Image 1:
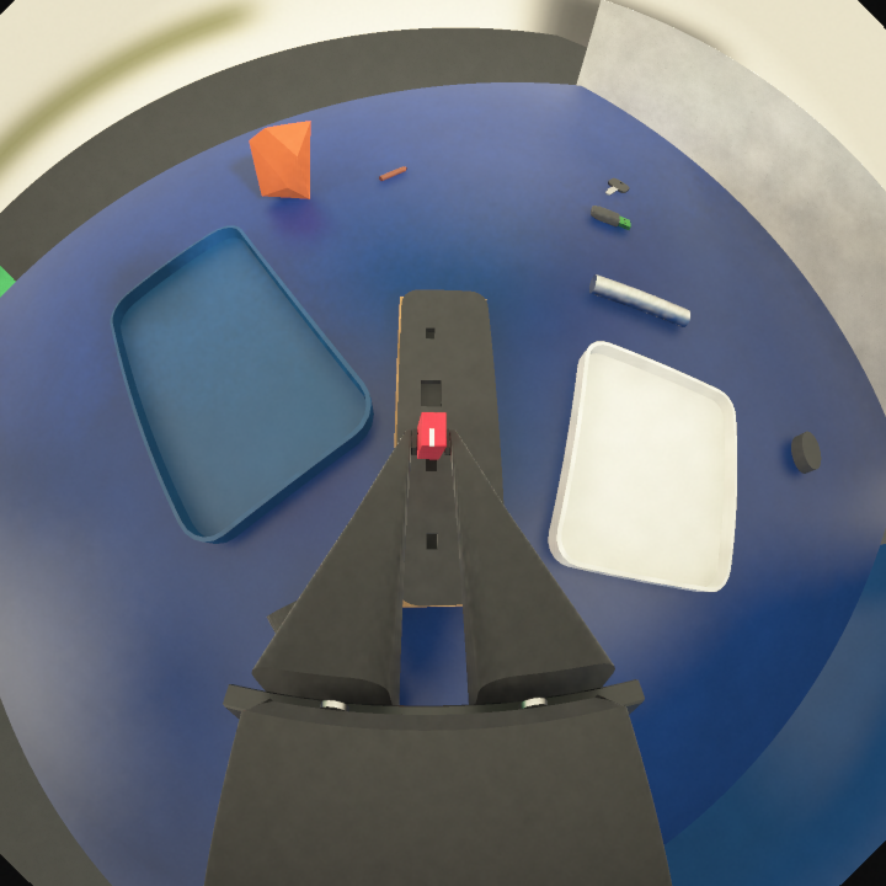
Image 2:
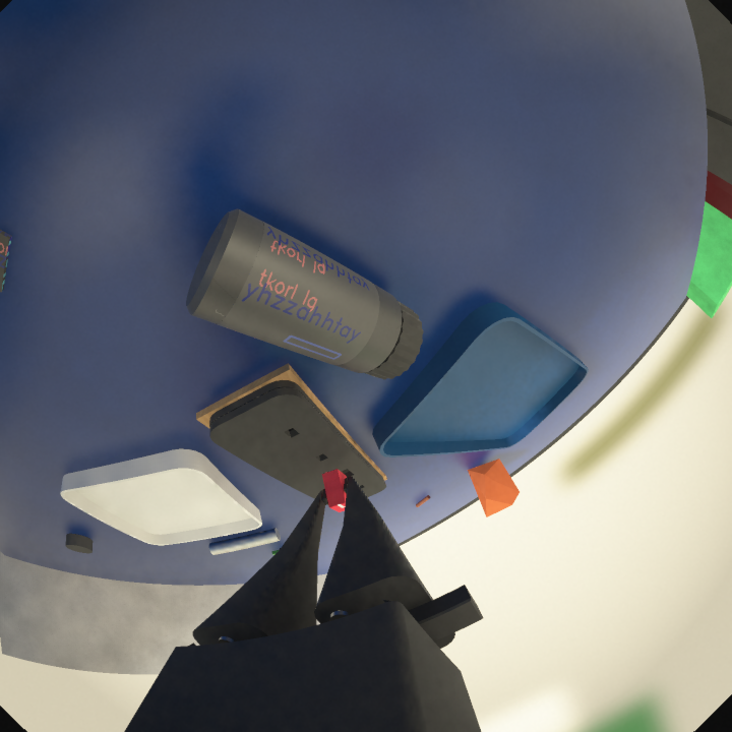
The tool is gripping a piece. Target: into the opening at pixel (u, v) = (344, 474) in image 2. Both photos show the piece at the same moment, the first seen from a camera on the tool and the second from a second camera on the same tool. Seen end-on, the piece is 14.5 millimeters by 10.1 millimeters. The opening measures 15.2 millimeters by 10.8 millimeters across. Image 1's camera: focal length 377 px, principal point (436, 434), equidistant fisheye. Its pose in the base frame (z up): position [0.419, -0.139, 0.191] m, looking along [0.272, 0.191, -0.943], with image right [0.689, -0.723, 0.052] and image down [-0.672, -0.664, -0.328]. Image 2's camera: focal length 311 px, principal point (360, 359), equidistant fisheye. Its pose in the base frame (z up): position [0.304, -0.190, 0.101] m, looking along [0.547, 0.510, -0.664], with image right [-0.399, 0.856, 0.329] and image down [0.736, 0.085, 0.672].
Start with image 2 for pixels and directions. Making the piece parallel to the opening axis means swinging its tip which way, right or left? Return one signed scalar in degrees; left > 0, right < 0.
5

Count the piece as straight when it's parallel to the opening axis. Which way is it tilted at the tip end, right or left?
right

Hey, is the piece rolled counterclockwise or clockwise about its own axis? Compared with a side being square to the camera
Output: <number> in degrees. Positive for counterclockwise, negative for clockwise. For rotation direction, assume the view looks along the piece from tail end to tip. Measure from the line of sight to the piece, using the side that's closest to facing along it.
18

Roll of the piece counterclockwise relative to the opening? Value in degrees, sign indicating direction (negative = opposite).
0

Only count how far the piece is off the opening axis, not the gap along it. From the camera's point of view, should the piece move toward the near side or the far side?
Toward the far side.

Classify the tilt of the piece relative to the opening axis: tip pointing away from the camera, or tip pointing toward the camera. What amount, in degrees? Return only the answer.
Toward, 1 deg
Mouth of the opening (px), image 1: (430, 393)
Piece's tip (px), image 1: (427, 444)
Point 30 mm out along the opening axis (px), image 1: (433, 364)
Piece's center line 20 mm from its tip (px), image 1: (433, 430)
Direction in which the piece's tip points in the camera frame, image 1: [-0.14, 0.31, 0.94]
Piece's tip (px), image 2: (334, 474)
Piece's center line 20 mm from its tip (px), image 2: (341, 504)
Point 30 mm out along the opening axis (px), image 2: (357, 512)
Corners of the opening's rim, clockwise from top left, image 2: (333, 474), (347, 468), (354, 474), (341, 480)
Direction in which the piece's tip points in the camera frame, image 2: [-0.25, -0.70, 0.67]
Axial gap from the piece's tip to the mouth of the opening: 10.9 mm
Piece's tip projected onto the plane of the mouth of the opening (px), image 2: (329, 459)
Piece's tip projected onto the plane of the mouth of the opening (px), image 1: (427, 451)
